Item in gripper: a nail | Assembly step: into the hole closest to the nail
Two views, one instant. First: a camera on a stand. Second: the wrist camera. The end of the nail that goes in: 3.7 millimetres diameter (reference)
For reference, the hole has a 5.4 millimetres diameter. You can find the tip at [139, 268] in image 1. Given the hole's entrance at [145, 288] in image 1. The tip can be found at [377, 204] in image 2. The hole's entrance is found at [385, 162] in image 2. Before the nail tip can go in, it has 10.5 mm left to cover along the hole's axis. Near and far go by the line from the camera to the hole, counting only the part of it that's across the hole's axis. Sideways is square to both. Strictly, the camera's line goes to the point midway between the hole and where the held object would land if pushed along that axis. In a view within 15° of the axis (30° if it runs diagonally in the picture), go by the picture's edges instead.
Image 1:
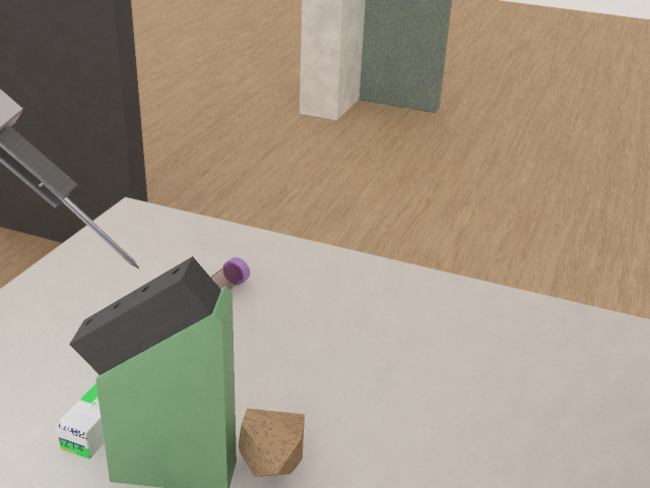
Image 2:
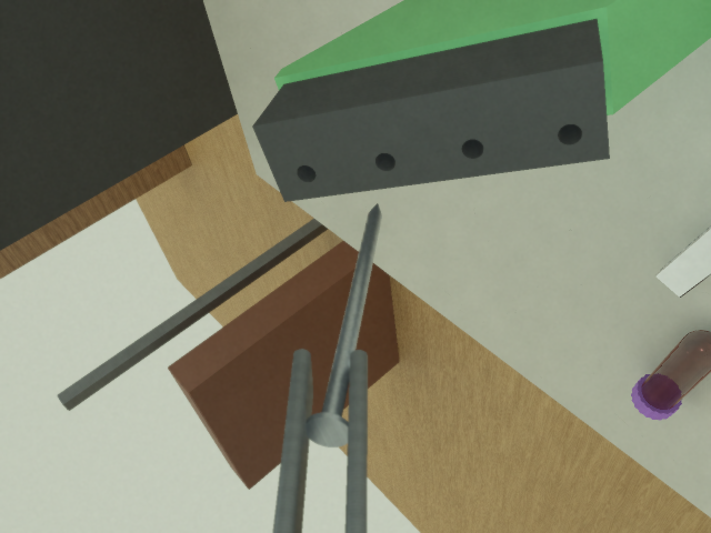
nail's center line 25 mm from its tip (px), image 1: [107, 239]
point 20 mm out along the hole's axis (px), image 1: [123, 263]
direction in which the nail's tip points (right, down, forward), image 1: [0.65, 0.68, 0.34]
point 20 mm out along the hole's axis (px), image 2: [368, 205]
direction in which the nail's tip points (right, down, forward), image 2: [0.14, -0.62, 0.77]
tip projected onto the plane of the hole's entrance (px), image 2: [385, 182]
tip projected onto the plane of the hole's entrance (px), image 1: [151, 281]
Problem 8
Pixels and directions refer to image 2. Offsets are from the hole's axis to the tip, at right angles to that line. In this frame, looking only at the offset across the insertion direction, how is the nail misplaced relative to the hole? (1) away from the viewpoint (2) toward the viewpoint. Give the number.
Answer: 1
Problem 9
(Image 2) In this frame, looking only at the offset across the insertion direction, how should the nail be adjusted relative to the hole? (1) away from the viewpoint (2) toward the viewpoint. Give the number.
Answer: 2
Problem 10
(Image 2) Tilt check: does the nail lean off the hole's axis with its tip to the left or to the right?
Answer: left
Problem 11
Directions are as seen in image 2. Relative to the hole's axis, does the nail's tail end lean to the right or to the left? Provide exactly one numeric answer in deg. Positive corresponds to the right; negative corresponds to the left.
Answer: 4
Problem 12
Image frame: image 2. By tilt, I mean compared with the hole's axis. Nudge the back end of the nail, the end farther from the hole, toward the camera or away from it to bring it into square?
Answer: Away from it
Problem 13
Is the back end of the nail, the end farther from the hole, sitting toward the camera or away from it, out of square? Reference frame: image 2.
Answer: Toward the camera
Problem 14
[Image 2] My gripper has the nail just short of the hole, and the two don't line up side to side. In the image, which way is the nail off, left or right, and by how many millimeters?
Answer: Right, 1.9 mm
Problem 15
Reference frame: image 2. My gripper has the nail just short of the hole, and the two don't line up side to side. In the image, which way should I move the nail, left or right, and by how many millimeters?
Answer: Left, 1.9 mm
